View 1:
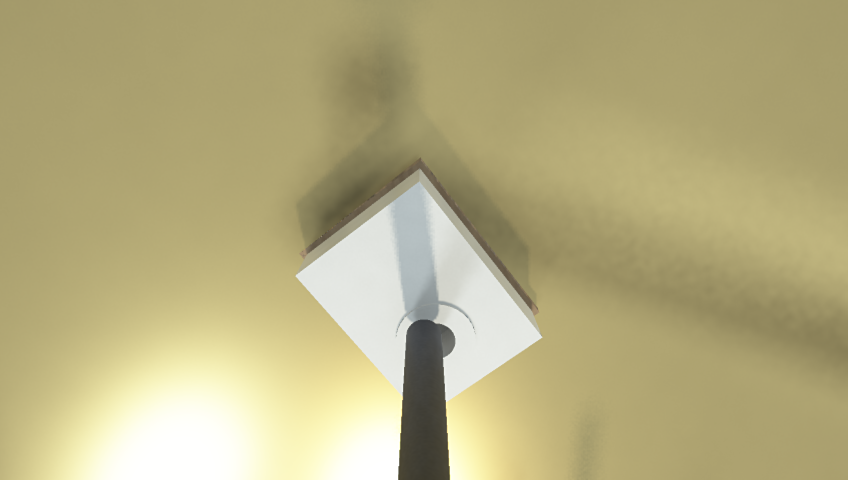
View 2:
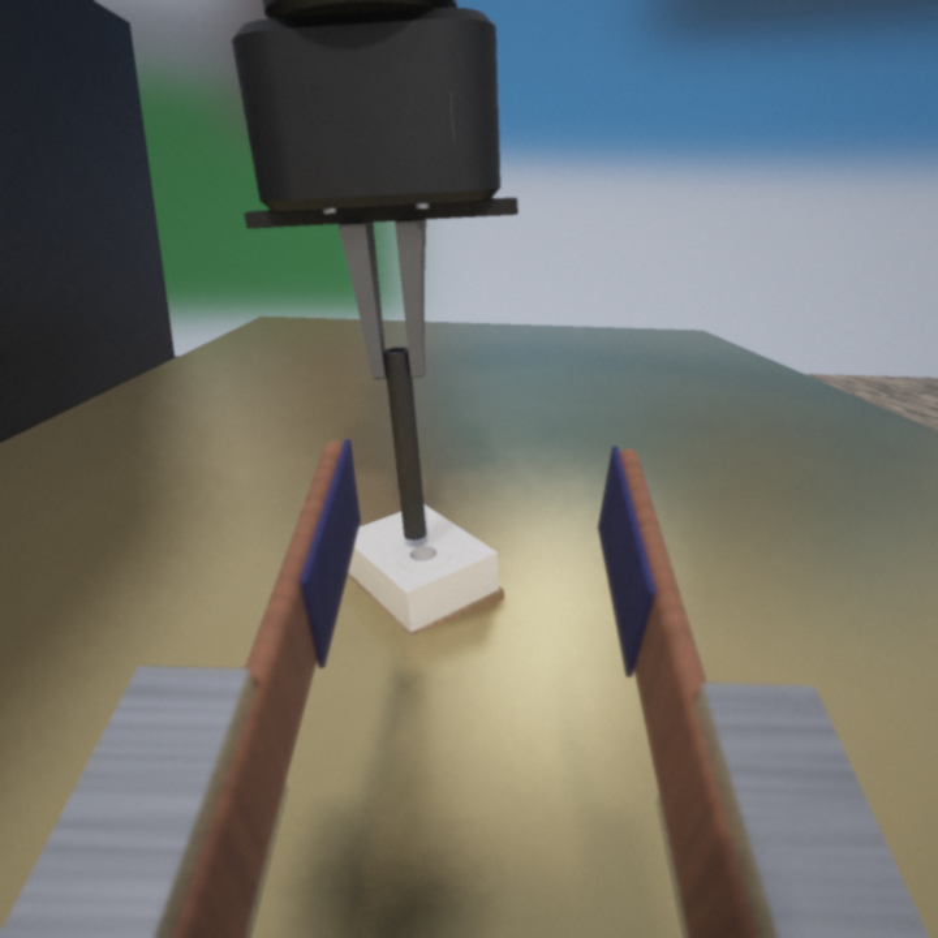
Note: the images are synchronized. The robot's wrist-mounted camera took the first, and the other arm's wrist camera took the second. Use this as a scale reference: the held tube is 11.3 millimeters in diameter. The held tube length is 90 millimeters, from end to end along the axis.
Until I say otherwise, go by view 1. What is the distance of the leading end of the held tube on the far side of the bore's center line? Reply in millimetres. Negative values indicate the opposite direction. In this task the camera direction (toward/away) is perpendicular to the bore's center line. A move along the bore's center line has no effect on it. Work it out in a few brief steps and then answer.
View 1: tip at (424, 335), bore at (435, 341)
View 2: tip at (415, 534), bore at (423, 553)
Let g be the gap along the axis, d the offset away from view 1's camera, and s the offset to the right in view 1
s ≈ -3.8 mm
In view 1 it looks -2.0 mm out along the axis: 0.44 g + 0.9 d + 0.02 s = -2.0
In view 2 it looks 9.7 mm out along the axis: 0.85 g - 0.52 d - 0.06 s = 9.7
Solving: g = 7.6 mm, d = -5.8 mm
So: -5.8
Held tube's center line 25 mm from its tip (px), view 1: (424, 375)
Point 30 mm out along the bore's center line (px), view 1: (437, 388)
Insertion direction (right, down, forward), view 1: [0.00, -0.30, 0.95]
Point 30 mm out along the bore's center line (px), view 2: (418, 498)
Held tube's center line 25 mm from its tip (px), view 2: (410, 487)
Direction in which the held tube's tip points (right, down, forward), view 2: [0.05, 0.91, 0.42]
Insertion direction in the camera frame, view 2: [0.05, 0.91, 0.42]
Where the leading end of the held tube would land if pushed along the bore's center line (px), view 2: (416, 547)
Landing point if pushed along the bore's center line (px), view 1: (424, 325)
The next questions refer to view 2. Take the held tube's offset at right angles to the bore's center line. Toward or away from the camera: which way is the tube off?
Away from the camera
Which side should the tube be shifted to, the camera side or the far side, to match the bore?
The camera side, 6.3 mm.
